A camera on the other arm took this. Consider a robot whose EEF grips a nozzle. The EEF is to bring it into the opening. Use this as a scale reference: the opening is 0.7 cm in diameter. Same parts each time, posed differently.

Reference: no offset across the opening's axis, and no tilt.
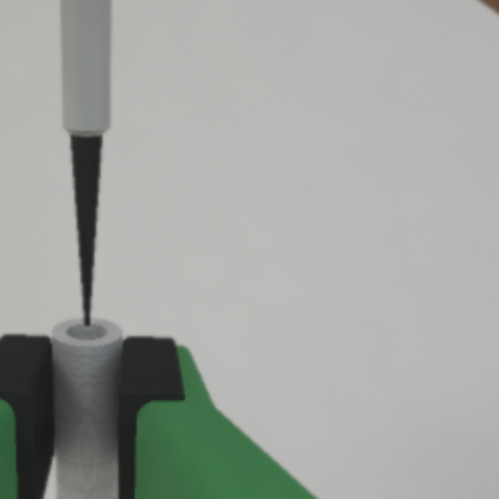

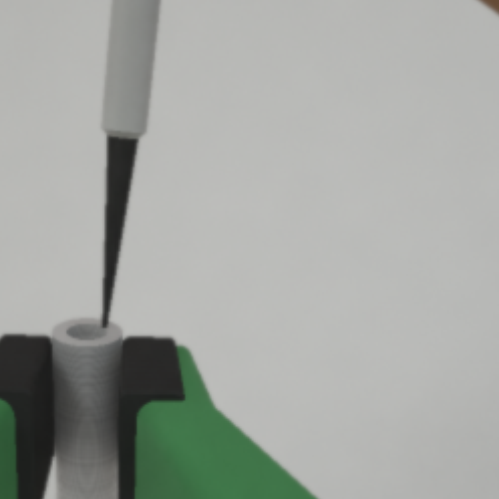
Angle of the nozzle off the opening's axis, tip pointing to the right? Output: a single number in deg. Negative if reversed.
-5
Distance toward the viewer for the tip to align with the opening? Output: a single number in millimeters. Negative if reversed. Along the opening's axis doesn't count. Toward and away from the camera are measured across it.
+1.4
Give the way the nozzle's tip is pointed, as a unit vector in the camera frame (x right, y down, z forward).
[-0.10, 0.92, 0.39]

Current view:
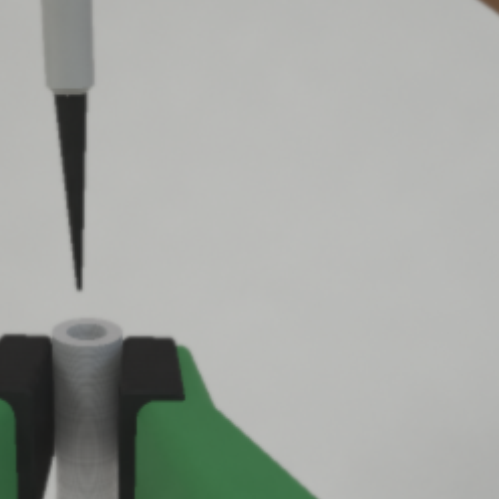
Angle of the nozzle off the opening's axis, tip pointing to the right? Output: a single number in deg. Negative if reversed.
+2
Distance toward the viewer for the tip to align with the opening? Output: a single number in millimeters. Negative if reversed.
+1.2
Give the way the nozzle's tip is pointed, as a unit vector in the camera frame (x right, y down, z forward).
[0.02, 0.86, 0.50]

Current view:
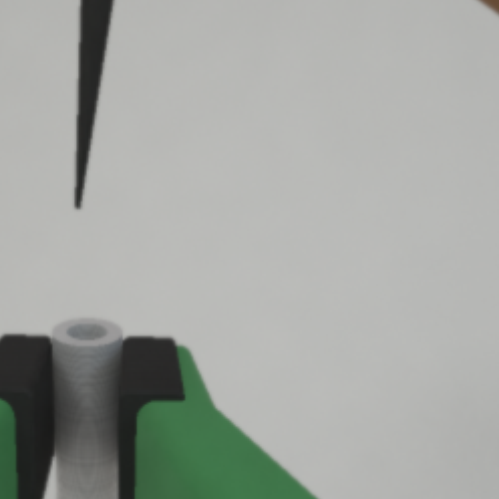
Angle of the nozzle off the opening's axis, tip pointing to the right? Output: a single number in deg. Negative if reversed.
-6
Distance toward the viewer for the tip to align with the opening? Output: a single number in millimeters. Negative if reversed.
-1.8
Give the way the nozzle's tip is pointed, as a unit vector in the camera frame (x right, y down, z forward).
[-0.11, 0.92, 0.38]

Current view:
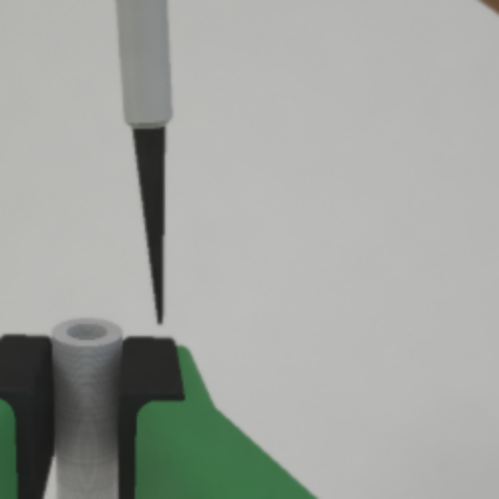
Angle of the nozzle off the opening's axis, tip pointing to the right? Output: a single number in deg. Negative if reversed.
+5
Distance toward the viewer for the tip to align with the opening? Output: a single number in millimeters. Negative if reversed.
-2.5
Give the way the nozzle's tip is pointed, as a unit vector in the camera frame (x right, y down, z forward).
[0.08, 0.89, 0.46]

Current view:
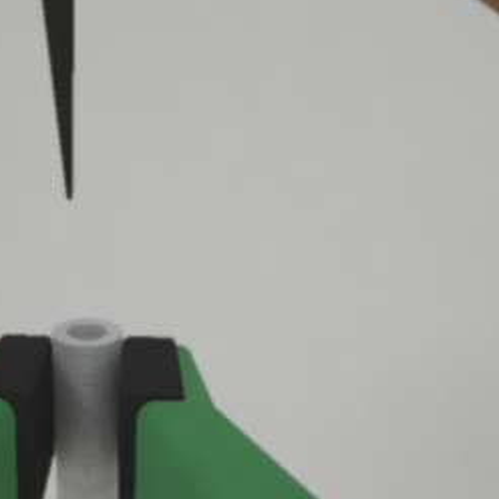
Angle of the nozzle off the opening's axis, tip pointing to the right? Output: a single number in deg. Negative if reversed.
+3
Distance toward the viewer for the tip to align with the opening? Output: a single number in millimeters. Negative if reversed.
+1.3
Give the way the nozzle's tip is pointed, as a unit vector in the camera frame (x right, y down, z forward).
[0.03, 0.88, 0.48]

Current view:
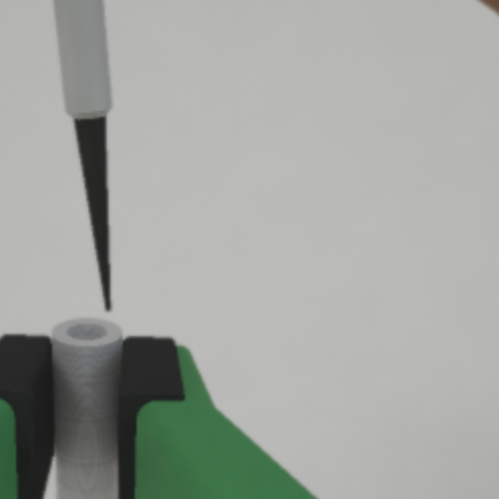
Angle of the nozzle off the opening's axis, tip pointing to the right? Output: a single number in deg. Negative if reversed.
+6
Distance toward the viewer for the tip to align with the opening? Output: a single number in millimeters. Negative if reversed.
+0.9
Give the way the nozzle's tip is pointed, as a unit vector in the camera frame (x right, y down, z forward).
[0.09, 0.89, 0.45]

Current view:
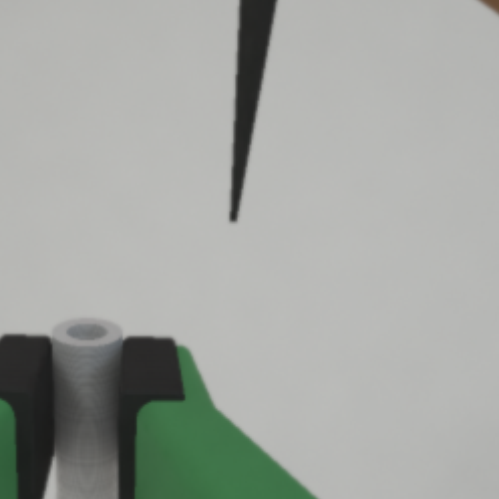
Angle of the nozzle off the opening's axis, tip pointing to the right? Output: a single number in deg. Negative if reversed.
-2
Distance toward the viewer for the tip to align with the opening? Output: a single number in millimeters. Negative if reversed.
-18.3
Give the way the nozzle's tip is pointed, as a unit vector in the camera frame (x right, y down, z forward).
[-0.04, 0.87, 0.50]
